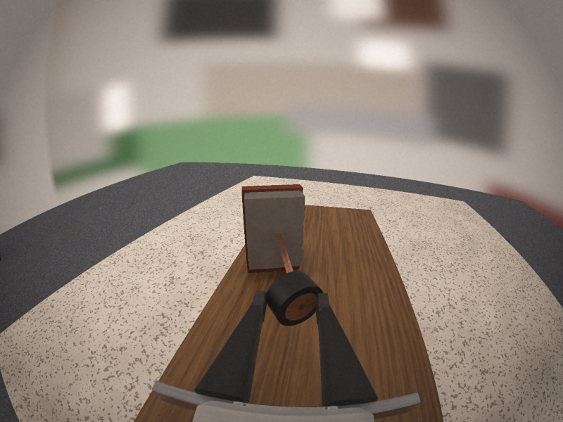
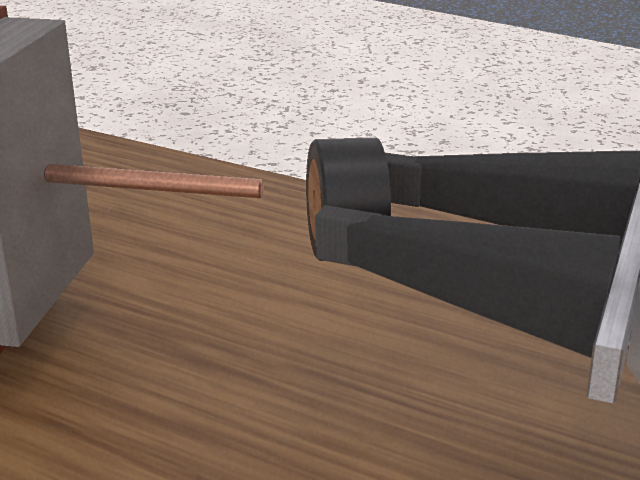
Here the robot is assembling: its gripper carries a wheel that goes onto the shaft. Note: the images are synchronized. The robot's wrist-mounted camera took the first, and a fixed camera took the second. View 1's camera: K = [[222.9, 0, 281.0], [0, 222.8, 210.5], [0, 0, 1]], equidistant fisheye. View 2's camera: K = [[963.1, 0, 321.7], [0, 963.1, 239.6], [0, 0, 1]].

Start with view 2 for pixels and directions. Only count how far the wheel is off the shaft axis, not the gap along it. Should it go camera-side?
No.
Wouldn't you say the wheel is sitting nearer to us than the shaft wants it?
Yes
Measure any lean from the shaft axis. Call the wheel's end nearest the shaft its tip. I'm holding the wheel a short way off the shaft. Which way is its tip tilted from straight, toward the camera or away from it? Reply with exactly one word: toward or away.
toward
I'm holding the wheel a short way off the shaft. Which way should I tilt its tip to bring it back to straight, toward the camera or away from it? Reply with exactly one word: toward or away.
away
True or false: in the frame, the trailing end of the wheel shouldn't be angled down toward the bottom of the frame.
False
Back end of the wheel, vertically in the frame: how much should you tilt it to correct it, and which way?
6.5°, down
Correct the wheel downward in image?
No
